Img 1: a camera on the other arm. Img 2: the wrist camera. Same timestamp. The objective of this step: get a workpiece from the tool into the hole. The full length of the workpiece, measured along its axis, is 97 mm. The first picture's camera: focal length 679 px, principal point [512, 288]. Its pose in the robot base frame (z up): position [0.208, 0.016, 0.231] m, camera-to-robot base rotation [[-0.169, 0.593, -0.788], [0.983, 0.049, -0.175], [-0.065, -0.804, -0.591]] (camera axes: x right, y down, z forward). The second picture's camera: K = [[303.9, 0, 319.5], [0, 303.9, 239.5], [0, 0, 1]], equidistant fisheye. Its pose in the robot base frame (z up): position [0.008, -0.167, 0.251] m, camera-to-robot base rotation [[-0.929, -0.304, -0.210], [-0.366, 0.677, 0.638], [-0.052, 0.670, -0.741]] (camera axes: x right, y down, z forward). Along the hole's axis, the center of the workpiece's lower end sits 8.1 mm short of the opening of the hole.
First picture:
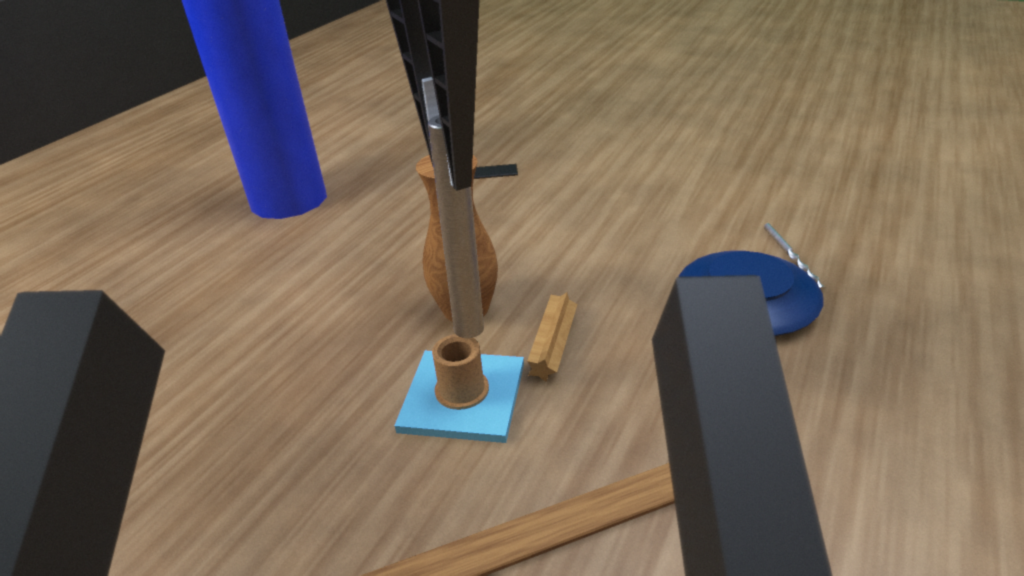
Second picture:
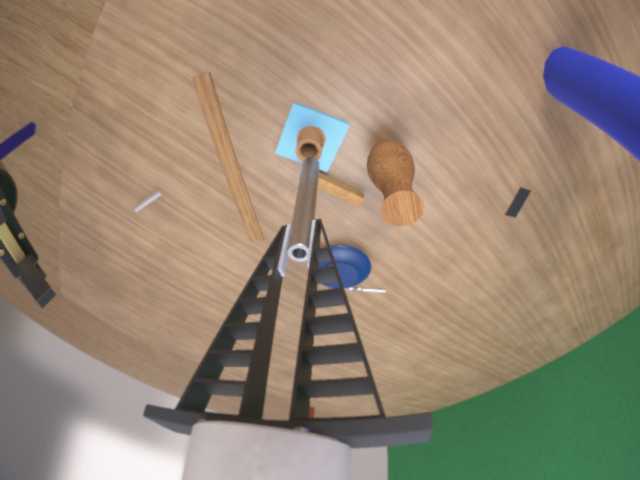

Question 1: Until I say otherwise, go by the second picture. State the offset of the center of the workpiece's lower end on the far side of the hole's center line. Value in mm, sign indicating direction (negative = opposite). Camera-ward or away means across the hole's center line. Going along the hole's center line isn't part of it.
6.7

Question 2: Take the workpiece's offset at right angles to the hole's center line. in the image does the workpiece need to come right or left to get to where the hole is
left

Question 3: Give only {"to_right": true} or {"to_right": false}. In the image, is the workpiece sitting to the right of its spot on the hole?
{"to_right": true}

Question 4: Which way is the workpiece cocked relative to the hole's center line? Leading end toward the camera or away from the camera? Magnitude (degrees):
toward, 1 degree
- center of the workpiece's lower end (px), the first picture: [468, 328]
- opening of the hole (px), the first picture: [455, 349]
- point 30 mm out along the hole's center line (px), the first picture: [447, 295]
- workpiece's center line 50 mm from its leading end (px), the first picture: [458, 232]
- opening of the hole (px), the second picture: [308, 151]
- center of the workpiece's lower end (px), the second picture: [311, 164]
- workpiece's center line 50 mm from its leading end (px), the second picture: [306, 201]
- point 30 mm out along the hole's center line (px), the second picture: [305, 169]
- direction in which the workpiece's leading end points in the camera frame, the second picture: [0.04, -0.68, 0.73]
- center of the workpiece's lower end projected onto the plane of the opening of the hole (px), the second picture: [311, 159]
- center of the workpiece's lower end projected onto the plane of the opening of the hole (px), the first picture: [470, 342]

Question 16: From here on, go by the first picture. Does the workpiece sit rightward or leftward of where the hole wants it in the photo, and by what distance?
Rightward, 7.1 mm

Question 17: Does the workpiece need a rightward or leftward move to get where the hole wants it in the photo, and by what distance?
Leftward, 7.1 mm

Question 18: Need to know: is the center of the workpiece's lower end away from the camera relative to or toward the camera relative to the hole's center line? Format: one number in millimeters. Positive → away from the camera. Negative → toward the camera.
2.9

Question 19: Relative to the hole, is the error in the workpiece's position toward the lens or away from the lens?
Away from the lens
